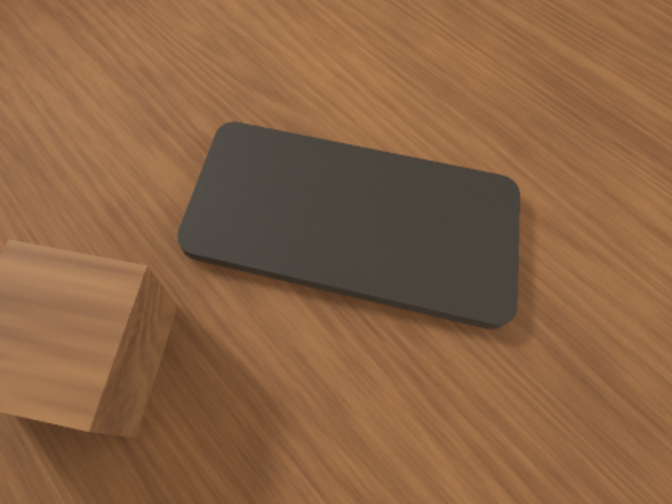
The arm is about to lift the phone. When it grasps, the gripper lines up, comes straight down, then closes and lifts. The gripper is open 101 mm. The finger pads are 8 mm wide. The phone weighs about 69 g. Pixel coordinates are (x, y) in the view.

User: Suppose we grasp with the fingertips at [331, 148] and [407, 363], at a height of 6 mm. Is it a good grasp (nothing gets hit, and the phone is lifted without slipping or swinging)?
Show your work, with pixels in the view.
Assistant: Way in: a finger hits the phone at [338, 143].
Answer: No
